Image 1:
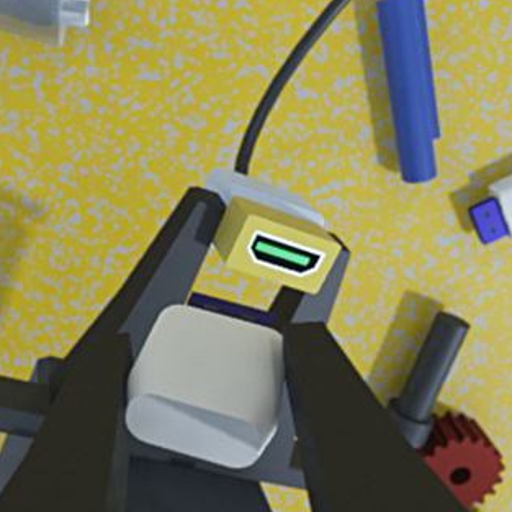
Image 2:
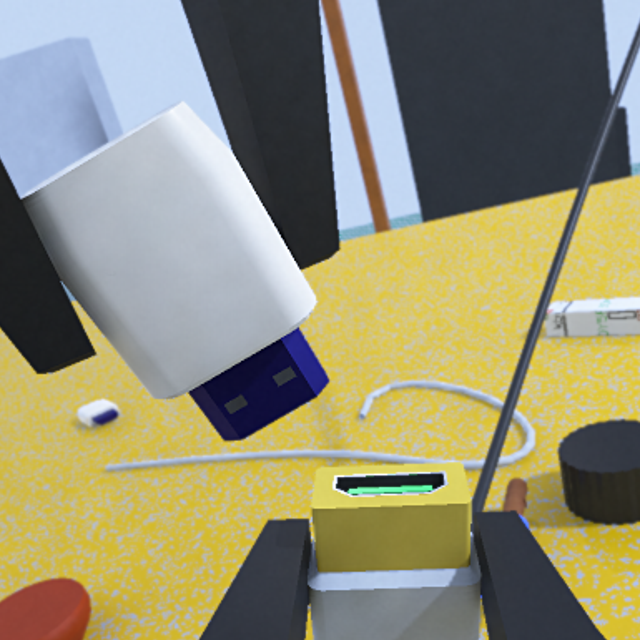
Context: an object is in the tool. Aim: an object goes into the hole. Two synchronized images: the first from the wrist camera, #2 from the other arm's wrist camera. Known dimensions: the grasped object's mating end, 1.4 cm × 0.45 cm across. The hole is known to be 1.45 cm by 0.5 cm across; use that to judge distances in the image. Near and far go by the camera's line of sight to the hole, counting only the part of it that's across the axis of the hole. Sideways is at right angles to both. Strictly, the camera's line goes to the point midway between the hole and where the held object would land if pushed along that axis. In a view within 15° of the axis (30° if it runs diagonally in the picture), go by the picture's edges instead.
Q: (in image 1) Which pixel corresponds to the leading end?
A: [230, 312]
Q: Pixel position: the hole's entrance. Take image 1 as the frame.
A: [284, 255]
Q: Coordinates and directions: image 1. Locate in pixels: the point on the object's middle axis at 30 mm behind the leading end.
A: [195, 421]
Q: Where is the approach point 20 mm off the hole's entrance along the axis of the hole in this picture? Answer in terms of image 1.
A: [326, 308]
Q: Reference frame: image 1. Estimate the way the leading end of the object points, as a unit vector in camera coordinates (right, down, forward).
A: [0.20, -0.38, 0.90]
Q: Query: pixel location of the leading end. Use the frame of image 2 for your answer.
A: [277, 411]
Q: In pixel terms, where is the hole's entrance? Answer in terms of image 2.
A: [390, 484]
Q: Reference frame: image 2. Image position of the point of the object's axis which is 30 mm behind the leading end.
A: [115, 169]
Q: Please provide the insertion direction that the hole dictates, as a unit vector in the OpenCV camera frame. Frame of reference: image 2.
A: [0.05, 0.89, 0.45]
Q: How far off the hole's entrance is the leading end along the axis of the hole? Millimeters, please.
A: 14.7 mm
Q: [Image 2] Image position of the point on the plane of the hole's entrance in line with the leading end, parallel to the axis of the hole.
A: [289, 519]
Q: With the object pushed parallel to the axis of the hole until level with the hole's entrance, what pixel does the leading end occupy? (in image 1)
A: [208, 272]
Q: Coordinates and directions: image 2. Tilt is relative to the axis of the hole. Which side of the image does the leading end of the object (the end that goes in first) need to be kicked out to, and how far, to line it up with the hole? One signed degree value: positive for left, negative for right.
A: 24°
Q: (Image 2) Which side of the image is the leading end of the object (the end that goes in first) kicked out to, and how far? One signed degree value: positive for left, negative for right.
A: -24°
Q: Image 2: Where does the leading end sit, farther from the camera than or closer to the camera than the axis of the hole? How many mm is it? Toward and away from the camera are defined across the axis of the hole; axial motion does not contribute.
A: Closer, 6.6 mm
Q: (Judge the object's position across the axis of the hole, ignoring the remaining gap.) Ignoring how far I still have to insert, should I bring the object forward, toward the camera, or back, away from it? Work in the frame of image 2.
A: I should bring it back.
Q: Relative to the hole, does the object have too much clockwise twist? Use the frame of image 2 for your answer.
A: No.
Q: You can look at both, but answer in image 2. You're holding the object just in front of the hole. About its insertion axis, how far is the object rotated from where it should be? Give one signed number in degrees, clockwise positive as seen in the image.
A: -13°
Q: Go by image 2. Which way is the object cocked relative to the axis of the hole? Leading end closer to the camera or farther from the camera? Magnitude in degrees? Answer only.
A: Farther, 6°
